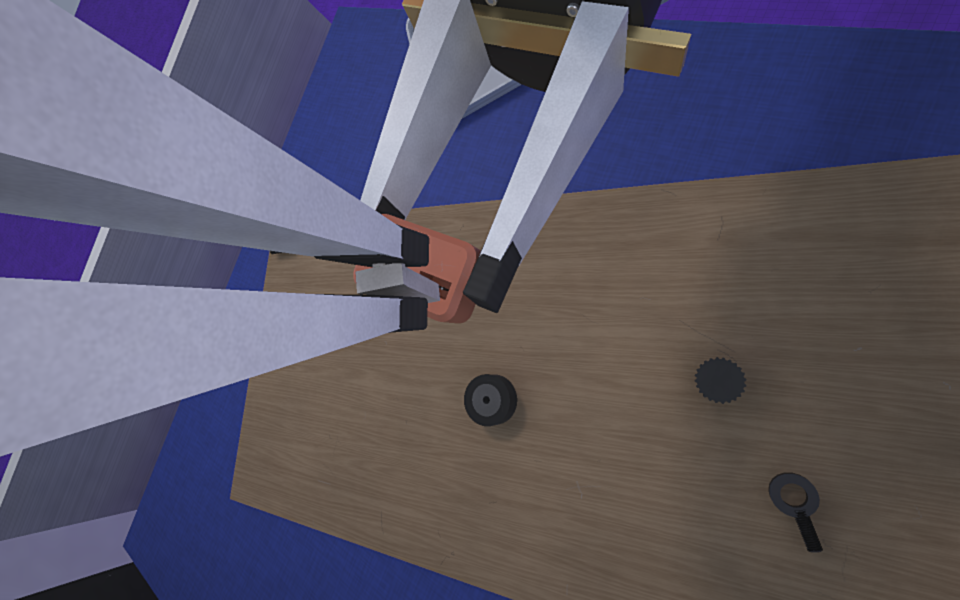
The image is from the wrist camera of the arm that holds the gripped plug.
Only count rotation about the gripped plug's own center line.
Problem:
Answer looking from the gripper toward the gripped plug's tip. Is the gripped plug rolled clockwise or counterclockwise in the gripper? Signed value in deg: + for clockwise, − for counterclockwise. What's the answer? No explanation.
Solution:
-11

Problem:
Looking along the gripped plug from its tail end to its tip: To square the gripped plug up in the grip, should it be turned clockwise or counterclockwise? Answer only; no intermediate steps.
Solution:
clockwise
